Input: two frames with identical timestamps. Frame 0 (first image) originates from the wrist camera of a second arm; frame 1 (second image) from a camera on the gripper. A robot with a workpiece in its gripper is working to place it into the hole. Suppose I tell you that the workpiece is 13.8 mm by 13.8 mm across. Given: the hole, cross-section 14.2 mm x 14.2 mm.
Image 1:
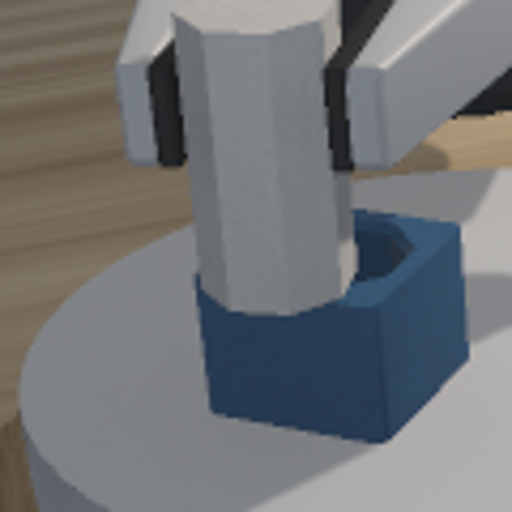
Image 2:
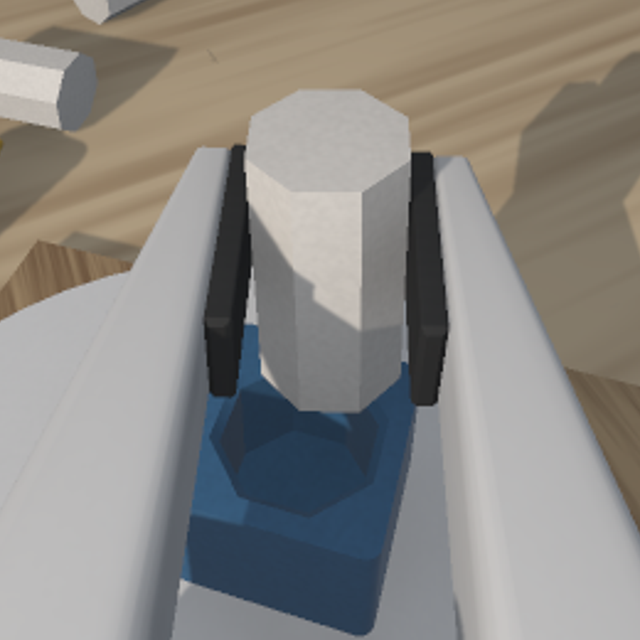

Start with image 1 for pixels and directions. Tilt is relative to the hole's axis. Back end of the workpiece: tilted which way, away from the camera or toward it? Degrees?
Toward the camera, 2.8°
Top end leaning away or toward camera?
toward
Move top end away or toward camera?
away
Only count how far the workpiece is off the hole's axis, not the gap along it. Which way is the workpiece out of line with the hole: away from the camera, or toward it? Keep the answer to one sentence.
It is out of line toward the camera.
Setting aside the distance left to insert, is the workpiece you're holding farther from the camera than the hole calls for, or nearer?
Nearer
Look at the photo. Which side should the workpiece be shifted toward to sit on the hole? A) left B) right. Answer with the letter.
B
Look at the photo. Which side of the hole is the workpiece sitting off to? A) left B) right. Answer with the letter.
A
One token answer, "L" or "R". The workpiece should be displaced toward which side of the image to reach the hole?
R
